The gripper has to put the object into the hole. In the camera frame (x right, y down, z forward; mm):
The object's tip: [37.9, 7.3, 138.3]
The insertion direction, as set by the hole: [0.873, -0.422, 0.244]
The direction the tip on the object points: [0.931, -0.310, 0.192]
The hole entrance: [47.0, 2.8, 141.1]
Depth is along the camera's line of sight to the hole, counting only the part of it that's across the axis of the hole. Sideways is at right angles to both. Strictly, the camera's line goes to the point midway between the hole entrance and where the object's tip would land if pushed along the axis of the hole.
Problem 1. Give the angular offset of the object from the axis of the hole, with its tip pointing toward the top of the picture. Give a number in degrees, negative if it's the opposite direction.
-8
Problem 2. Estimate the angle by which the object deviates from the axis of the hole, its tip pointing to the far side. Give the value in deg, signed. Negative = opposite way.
-2
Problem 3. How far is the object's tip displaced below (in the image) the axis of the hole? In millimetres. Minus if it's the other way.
0
